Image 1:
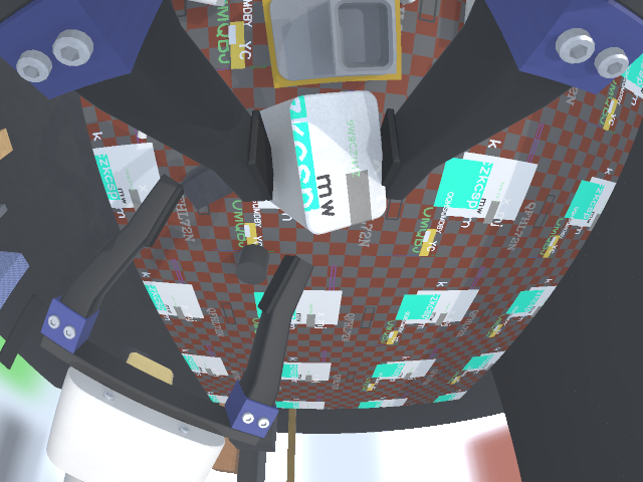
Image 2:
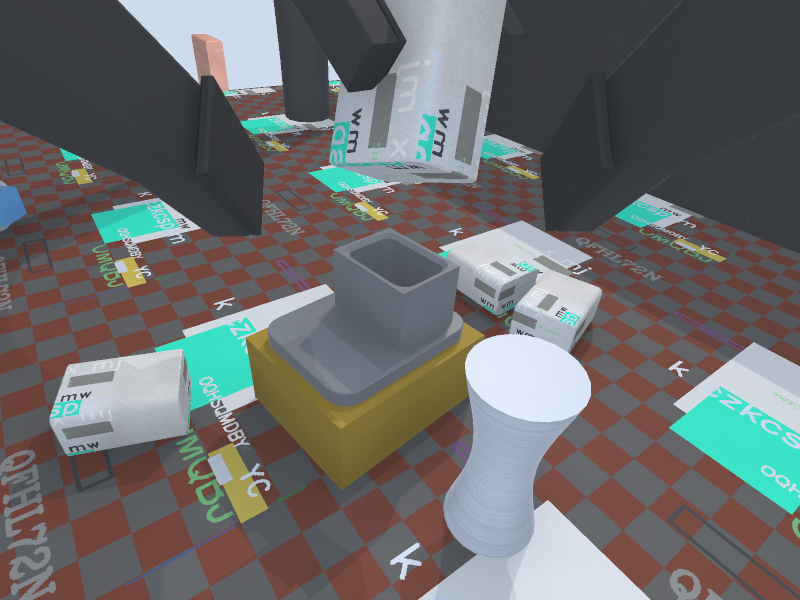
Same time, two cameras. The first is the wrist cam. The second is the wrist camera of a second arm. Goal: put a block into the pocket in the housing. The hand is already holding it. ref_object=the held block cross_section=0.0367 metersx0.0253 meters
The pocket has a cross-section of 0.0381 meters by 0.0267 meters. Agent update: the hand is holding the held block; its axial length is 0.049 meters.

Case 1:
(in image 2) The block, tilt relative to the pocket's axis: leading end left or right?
Left

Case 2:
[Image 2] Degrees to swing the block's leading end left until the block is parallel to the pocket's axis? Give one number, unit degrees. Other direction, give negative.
-5.6

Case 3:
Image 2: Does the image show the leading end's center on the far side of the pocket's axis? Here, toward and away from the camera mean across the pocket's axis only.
No

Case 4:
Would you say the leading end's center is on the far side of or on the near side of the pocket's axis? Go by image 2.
Near side

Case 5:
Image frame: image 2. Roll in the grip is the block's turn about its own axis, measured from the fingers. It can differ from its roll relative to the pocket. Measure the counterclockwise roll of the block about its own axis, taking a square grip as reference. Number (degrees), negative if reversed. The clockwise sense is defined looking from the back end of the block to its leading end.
7.2

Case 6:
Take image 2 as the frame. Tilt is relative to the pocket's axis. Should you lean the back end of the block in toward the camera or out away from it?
toward

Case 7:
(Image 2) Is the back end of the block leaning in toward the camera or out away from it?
away

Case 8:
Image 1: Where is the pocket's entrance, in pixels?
(364, 35)

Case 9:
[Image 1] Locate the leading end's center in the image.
(287, 152)

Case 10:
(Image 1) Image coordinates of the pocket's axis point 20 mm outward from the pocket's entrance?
(370, 36)

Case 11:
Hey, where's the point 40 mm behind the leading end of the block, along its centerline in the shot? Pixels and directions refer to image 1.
(329, 158)

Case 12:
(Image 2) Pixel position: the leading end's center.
(400, 173)

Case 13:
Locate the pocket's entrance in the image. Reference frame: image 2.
(395, 257)

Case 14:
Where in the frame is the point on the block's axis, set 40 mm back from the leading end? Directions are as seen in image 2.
(423, 22)

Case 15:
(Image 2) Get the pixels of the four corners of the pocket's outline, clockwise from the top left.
(345, 250), (389, 232), (447, 265), (403, 286)

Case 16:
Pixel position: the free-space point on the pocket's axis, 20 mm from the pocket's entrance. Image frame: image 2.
(398, 216)

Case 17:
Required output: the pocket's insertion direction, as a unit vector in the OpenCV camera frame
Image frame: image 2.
[-0.05, 0.81, 0.58]

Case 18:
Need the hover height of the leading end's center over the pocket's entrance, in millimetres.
61.5 mm

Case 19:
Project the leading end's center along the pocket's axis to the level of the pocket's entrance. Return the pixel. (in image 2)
(390, 344)

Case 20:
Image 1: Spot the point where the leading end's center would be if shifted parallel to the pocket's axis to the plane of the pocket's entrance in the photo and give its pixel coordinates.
(296, 111)

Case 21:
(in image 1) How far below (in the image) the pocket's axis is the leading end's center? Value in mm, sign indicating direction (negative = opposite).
45.6

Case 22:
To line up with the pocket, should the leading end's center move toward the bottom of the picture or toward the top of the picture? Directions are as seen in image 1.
Up
